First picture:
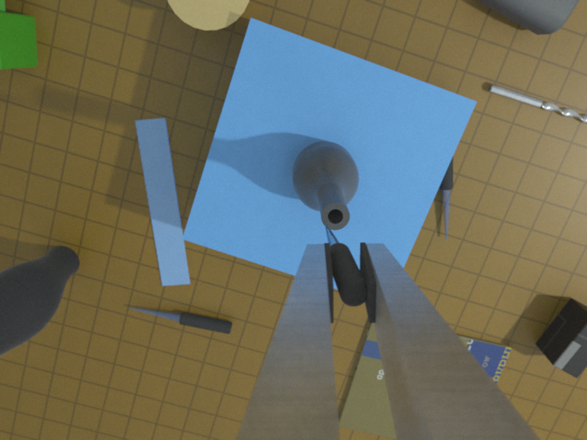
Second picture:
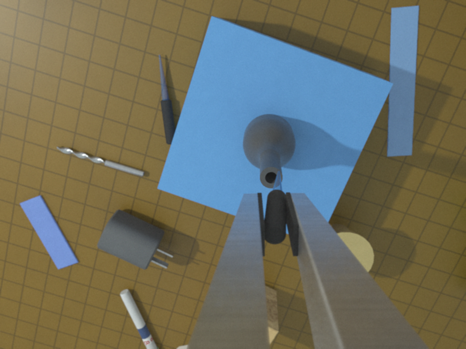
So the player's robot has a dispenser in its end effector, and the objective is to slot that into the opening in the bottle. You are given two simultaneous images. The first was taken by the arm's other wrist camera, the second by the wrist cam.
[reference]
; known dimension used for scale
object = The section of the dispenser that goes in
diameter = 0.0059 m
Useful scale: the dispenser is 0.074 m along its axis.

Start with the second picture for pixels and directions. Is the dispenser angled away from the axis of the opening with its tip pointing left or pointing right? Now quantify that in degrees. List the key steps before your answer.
Tip at [278, 171]
50 mm back along its center line: [276, 209]
If it were straight, that would be at [283, 207]
The difference has a component of 7.2 px left
At about 2.31 px/mm, that's 7.2 / 2.31 = 3.1 mm
Its rear end leans asin(3.1 / 50) = 4° that way, so its tip points right
=> Right, 4°
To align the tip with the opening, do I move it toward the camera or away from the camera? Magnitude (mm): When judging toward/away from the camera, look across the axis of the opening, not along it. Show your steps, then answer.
The second picture: tip at [278, 171], opening at [271, 177]
The first picture: tip at [326, 225], opening at [335, 216]
Let g be the gap along the axis, d the offset away from the second picture's camera, and s the offset to the right in the second picture
s ≈ 4.4 mm
In the second picture it looks -3.0 mm out along the axis: 0.33 g + 0.94 d - 0.03 s = -3.0
In the first picture it looks 2.9 mm out along the axis: 0.3 g - 0.94 d - 0.14 s = 2.9
Solving: g = 1.0 mm, d = -3.4 mm
=> Away, 3.4 mm
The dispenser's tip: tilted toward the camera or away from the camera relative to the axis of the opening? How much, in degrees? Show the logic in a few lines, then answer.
If it were straight, the dispenser would be seen about 18° from end-on
It's seen about 19° from end-on
Its rear end leans 19 - 18 = 1° away from the camera, so its tip points toward the camera
=> Toward, 1°
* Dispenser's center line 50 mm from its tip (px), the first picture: [343, 266]
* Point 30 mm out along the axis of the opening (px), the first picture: [341, 239]
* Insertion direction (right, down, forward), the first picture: [0.00, -0.30, 0.95]
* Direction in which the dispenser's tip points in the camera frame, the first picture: [-0.06, -0.27, 0.96]
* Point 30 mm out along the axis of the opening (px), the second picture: [272, 197]
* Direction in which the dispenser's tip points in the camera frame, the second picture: [0.12, -0.34, 0.93]
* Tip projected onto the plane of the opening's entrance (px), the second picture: [278, 171]
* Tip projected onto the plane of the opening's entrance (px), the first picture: [326, 225]
